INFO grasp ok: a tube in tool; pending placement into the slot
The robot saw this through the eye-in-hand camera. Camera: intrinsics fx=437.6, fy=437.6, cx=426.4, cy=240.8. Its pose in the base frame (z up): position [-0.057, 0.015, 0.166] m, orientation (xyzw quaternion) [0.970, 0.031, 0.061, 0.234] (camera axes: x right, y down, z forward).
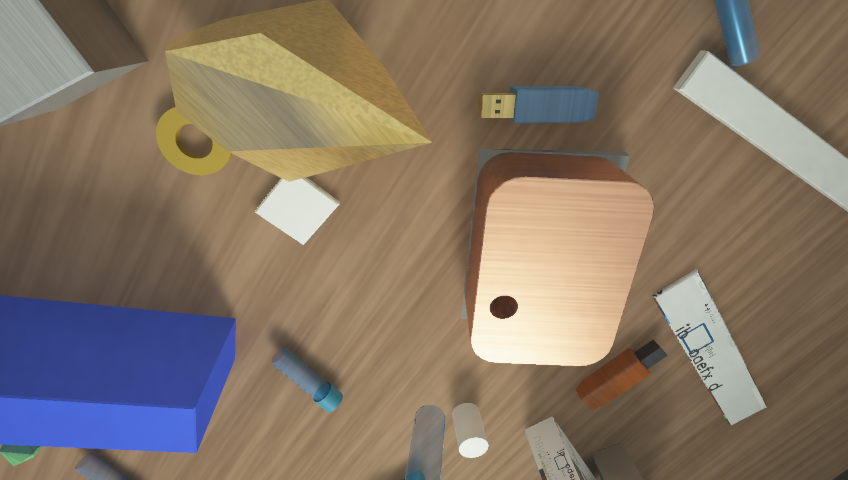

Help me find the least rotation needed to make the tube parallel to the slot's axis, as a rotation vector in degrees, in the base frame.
[0, 6, 0]
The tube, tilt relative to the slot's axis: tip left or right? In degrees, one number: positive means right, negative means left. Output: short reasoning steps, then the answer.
Tip at (430, 414)
10 mm back along its center line: (427, 443)
If it were straight, that would be at (430, 443)
The difference has a component of 3.5 px left
At about 3.55 px/mm, that's 3.5 / 3.55 = 1.0 mm
Its back end leans asin(1.0 / 10) = 6° that way, so its tip points right
=> 6
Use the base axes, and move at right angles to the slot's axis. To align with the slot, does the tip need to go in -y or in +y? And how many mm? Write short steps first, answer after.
Move right ≈ 29.1 mm, along [0.97, 0.23, 0.11]
Move away from the camera ≈ -2.1 mm, along [0.23, -0.97, 0.02]
y: 29.1 × 0.23 + -2.1 × -0.97 = 8.7 mm
=> +y, 8.7 mm
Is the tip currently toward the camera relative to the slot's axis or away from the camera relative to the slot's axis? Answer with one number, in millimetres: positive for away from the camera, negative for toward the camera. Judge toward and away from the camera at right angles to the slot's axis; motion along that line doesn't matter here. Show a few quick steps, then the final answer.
Tip at (430, 414), slot at (503, 307)
Gap along the axis ≈ 46.1 mm
Pushed straight in, it lands at (430, 320)
Its miss has a component of 4.4 px away from the camera
Scale that way ≈ 2.08 px/mm
Offset = 4.4 / 2.08 = 2.1 mm
=> 2.1
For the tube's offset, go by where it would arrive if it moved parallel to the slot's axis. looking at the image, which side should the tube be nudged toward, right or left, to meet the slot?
right
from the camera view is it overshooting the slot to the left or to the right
to the left
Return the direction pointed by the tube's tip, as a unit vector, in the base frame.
[0.21, 0.00, -0.98]
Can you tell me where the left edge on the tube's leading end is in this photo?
(417, 415)
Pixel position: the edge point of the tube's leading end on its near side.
(428, 404)
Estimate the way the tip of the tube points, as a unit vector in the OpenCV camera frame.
[0.10, -0.44, 0.89]
